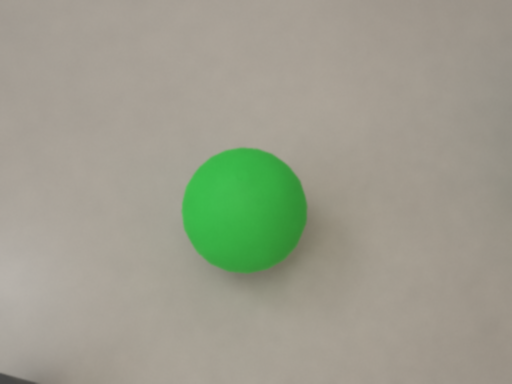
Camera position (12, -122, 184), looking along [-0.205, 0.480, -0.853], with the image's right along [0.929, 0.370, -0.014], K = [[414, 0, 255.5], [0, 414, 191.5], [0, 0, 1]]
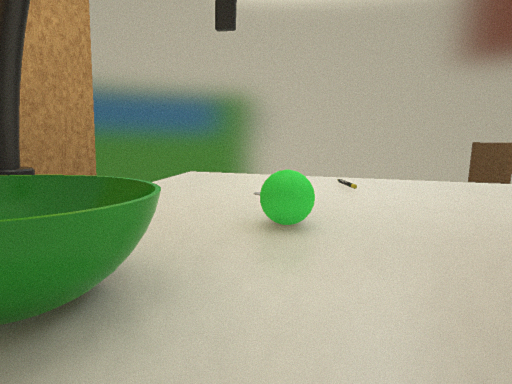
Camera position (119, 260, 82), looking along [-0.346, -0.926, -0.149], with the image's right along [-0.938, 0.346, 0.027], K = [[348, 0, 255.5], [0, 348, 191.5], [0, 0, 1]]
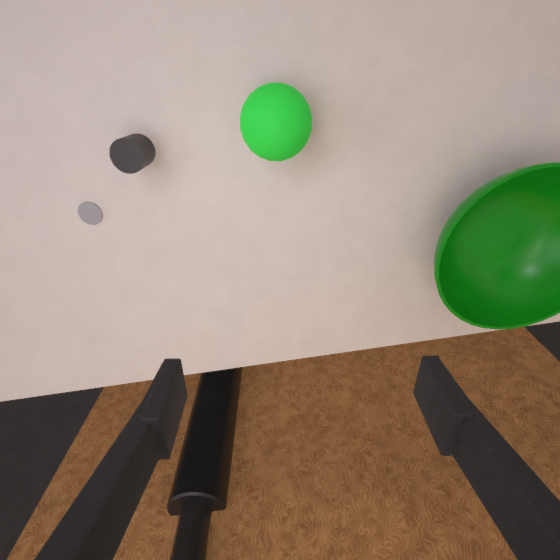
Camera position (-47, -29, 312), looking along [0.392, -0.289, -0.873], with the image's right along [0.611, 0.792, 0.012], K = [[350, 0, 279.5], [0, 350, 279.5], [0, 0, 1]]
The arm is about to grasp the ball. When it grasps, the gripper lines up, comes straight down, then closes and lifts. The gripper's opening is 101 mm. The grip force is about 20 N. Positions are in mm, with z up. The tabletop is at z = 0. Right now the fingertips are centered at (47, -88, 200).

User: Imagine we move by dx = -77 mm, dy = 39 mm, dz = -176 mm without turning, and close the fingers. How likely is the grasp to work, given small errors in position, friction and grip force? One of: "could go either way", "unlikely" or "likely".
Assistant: likely

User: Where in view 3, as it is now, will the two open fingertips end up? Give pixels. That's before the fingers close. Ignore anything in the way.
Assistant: (201, 125) and (334, 124)

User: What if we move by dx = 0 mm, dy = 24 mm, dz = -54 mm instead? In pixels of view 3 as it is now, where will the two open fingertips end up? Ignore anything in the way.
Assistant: (238, 285) and (421, 283)

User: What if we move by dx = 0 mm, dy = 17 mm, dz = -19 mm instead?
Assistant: (219, 331) and (434, 328)
